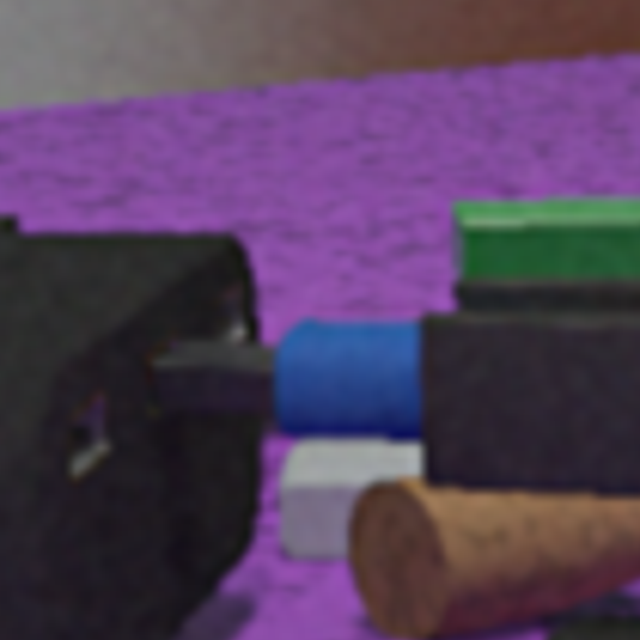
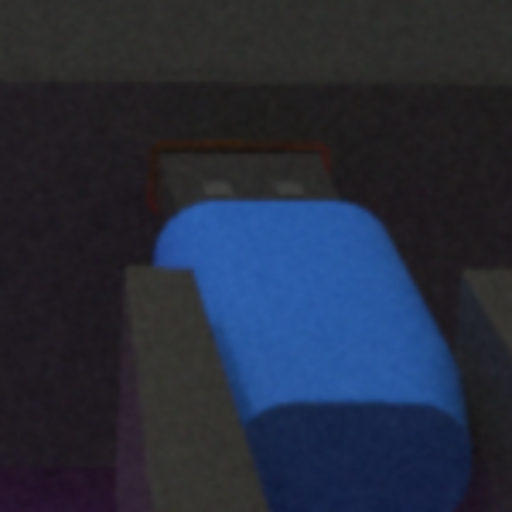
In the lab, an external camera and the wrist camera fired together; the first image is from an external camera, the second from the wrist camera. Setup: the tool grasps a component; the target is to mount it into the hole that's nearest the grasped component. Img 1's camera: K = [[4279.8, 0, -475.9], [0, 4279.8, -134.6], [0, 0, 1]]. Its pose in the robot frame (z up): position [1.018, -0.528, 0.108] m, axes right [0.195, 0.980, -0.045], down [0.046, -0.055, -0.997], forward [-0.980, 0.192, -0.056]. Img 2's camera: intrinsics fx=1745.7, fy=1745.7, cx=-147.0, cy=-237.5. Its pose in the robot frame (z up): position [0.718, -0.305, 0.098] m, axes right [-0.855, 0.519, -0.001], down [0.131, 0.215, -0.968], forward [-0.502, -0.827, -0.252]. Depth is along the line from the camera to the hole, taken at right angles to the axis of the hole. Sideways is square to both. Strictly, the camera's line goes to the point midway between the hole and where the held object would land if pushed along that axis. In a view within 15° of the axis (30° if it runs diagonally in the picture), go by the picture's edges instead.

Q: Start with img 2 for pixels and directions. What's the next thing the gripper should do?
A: It's lined up and straight, so push it straight in.

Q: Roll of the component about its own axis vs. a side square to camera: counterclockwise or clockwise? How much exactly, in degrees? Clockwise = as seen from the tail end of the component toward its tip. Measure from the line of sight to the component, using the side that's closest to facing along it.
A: 22 degrees clockwise
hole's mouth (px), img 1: x=164, y=374
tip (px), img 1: x=165, y=375
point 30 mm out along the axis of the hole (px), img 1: x=481, y=381
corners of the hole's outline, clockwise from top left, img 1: x=148, y=361, x=177, y=338, x=179, y=388, x=150, y=412
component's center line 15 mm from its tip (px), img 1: x=322, y=379
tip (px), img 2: x=237, y=178
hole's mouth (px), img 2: x=237, y=177
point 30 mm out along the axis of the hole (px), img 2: x=335, y=421
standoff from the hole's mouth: 0.2 mm
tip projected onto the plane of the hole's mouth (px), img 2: x=236, y=177
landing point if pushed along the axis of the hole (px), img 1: x=163, y=375
